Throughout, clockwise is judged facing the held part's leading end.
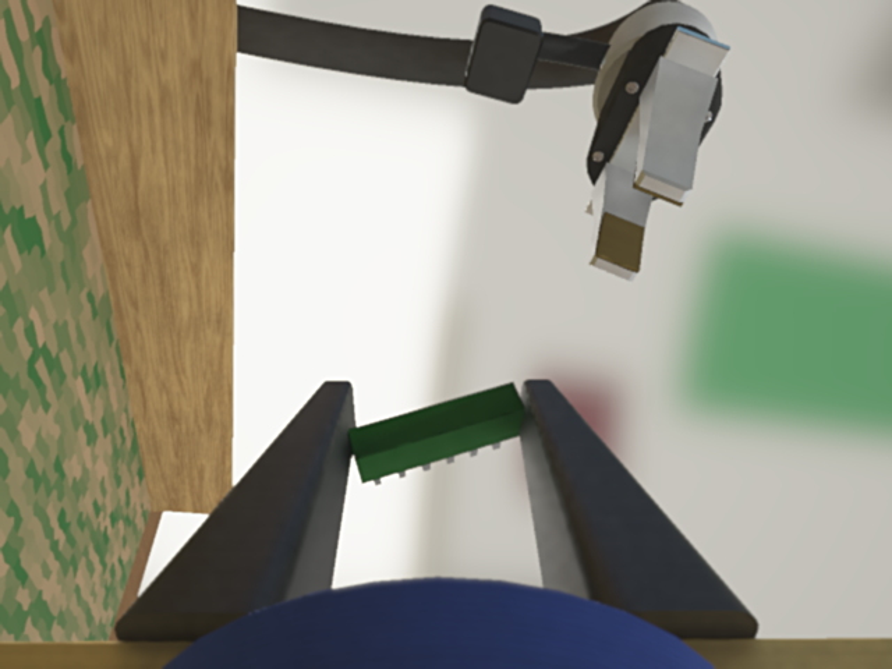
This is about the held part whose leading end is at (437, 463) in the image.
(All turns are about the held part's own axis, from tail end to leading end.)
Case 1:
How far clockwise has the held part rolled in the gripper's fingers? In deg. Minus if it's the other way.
18

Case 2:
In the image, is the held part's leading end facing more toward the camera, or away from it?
Away

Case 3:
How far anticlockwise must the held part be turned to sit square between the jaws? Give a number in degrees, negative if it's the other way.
18
